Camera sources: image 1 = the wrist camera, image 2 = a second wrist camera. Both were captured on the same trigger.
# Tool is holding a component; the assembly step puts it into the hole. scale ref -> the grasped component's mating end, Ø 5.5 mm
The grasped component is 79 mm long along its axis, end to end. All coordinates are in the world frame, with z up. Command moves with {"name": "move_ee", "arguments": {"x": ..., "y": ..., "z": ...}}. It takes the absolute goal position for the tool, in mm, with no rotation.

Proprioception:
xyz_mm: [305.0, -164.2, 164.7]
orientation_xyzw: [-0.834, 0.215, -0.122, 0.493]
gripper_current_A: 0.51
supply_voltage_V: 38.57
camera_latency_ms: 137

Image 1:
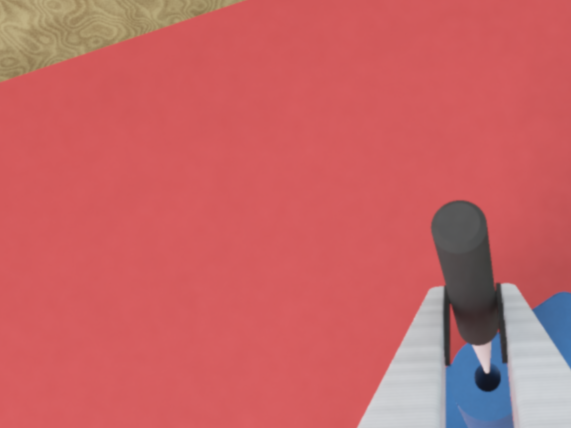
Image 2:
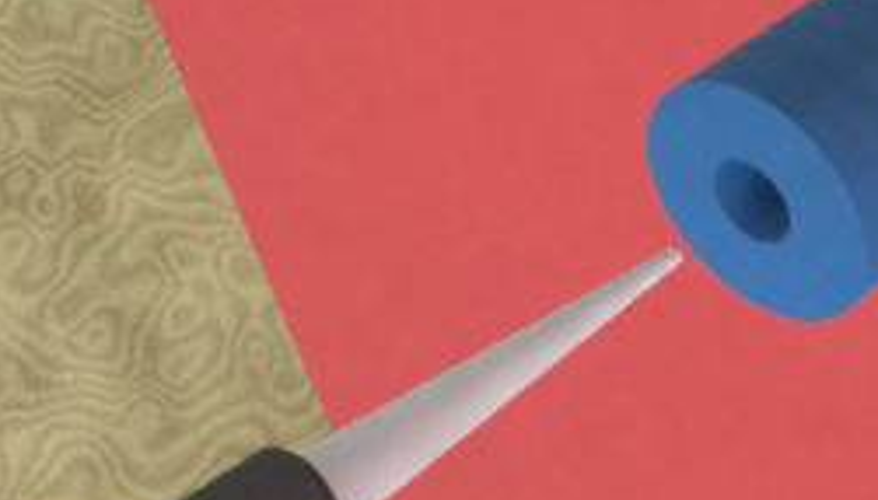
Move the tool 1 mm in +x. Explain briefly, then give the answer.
Now at [305.0, -164.2, 164.7]
Move by [1.0, 0.0, 0.0]
x: 305.0 + 1.0 = 306.0
y: -164.2 + 0.0 = -164.2
z: 164.7 + 0.0 = 164.7
Answer: {"name": "move_ee", "arguments": {"x": 306.0, "y": -164.2, "z": 164.7}}
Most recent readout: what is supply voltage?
38.57 V
